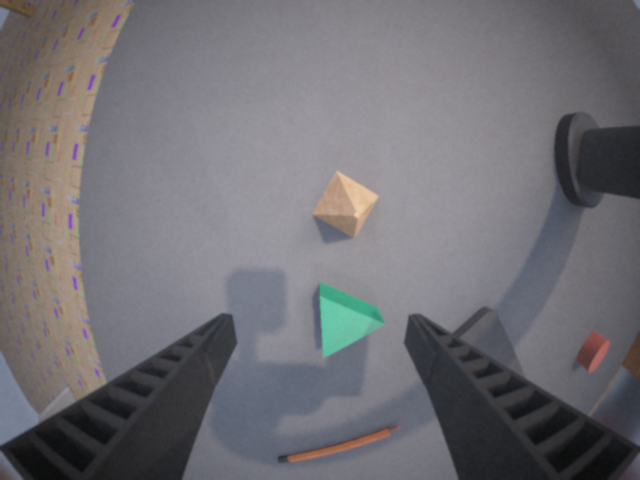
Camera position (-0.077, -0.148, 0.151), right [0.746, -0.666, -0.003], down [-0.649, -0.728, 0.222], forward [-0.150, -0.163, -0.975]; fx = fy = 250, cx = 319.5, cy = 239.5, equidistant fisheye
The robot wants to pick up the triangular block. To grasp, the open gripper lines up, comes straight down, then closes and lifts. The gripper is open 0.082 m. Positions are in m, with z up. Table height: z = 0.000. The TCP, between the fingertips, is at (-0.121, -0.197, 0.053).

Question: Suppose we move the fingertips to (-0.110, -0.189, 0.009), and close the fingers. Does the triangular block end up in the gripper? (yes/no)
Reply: no
